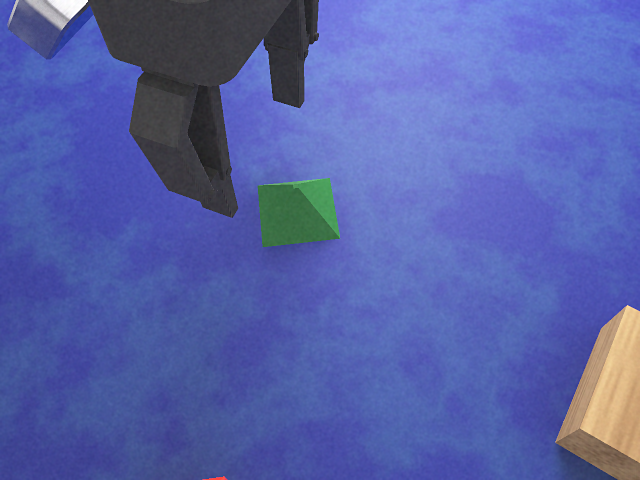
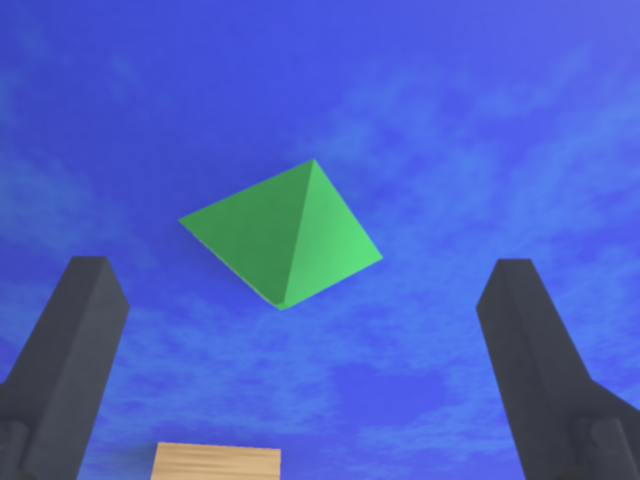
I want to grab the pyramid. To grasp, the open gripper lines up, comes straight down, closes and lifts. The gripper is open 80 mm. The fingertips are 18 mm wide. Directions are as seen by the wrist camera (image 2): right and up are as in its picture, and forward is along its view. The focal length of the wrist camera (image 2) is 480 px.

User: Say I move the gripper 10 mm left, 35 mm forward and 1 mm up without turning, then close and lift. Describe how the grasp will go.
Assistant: It slips out of the fingers as they lift.
